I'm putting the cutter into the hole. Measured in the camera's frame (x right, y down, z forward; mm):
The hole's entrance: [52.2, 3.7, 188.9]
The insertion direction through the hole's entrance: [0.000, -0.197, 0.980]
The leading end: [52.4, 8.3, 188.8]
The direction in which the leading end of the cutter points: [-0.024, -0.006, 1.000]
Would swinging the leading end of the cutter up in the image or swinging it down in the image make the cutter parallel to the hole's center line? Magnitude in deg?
Up, 11.0°
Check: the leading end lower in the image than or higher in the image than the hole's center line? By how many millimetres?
Lower, 4.5 mm
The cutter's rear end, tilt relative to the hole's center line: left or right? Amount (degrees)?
Right, 1.4°
